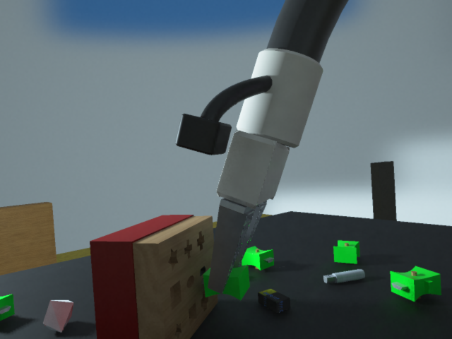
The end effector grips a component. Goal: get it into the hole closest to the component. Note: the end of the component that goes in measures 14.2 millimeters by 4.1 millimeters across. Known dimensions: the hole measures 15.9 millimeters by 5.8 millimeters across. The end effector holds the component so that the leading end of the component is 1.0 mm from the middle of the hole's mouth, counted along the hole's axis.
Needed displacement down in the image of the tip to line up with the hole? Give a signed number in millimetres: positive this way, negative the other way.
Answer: -8.0
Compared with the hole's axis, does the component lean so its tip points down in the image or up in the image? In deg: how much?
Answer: Up, 1 deg
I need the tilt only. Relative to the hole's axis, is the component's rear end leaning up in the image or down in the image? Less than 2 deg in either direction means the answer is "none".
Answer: none
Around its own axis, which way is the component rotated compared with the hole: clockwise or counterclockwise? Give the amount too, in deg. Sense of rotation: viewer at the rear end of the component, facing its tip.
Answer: Unclear from this view: somewhere between 22 deg clockwise and 9 deg counterclockwise. A closer look or another angle would help.
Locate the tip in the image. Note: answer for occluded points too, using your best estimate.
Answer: (204, 279)
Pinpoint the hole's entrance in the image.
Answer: (202, 270)
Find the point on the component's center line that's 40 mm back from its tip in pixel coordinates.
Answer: (242, 281)
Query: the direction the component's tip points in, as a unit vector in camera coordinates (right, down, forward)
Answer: [-0.93, 0.06, 0.36]
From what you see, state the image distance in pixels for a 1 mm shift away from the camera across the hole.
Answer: 0.4
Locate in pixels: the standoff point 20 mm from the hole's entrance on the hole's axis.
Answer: (221, 271)
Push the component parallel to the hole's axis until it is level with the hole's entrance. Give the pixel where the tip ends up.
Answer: (203, 279)
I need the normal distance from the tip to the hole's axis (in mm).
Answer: 8.3 mm
